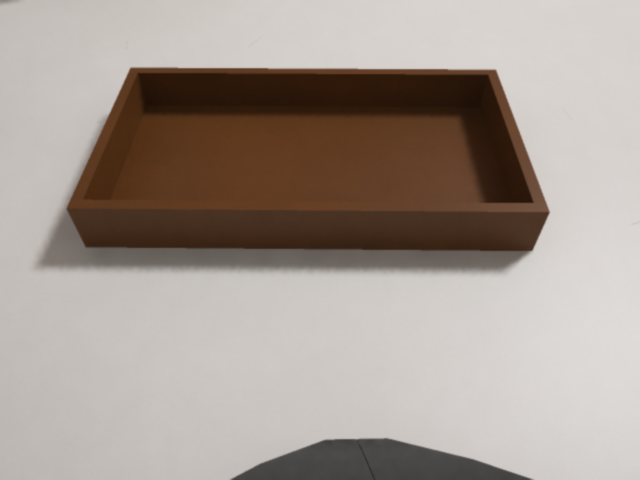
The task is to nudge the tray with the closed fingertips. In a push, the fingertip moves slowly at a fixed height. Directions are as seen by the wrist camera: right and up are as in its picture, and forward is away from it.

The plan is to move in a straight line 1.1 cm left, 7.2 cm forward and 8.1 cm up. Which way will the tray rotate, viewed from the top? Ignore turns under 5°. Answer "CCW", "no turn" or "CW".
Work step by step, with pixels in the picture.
The push goes from (356, 446) to (314, 163).
In the picture, it goes mostly up.
The center of mass is at (310, 157).
The push's line passes through the center of mass.
Pushing up, through the center of mass, slides it with almost no turn.
Answer: no turn

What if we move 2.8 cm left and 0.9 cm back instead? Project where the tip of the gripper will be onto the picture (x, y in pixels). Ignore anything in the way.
(238, 459)

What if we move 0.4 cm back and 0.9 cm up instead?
(357, 418)

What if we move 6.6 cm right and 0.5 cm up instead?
(620, 426)
